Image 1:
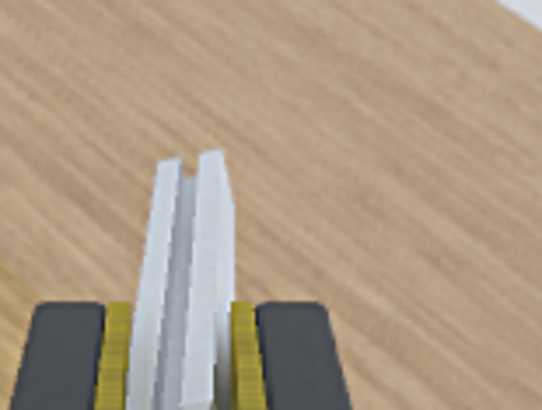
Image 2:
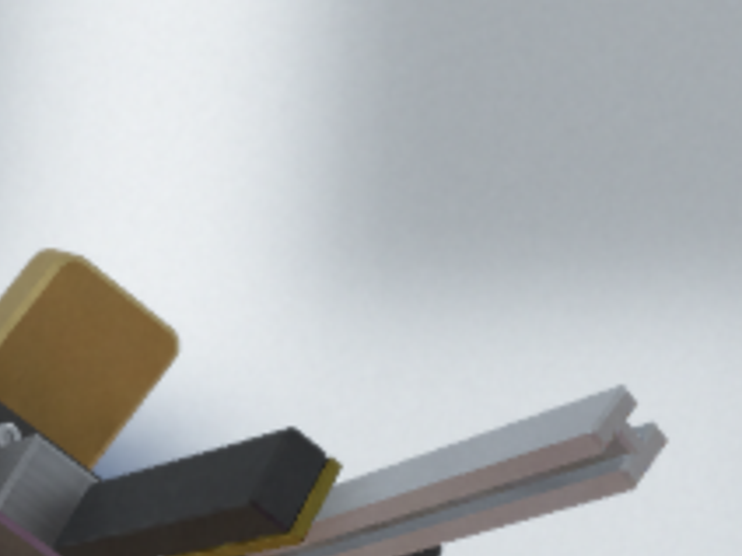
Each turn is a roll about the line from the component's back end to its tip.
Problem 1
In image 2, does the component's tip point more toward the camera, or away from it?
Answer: toward
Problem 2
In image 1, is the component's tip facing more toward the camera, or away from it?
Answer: away
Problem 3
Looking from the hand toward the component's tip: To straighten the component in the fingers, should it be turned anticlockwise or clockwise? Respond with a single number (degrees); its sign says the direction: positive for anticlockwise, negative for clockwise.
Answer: -12.7
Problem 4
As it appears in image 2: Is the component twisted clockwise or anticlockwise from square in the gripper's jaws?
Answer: clockwise
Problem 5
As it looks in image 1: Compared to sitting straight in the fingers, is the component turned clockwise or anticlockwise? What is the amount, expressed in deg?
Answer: anticlockwise, 12.7°
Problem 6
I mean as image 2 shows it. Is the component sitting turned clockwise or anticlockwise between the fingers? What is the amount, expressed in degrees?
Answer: clockwise, 12.7°
